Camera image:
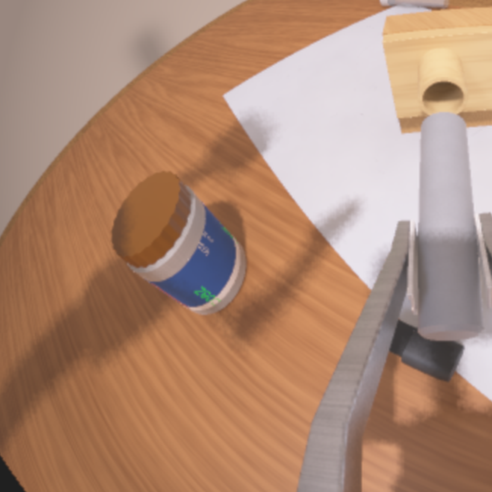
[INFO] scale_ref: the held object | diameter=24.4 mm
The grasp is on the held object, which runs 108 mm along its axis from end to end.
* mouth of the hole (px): [443, 98]
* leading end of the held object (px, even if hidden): [443, 126]
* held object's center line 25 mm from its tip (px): [444, 161]
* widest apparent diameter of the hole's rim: 42 px
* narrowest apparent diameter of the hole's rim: 33 px
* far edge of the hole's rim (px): [444, 114]
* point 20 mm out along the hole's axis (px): [445, 120]
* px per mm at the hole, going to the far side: 1.4
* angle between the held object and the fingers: 19°
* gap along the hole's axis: 23.5 mm
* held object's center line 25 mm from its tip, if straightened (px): [446, 160]
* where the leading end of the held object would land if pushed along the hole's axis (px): [441, 100]
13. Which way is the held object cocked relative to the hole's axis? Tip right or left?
right
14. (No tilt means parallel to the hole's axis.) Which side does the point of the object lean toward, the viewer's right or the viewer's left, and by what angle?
The viewer's right, 3°
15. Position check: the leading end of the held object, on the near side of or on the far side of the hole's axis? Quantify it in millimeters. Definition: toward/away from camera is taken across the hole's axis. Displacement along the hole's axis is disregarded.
far side, 1.4 mm
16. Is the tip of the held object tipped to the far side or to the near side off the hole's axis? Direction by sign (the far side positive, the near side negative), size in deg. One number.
-3
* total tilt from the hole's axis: 4°
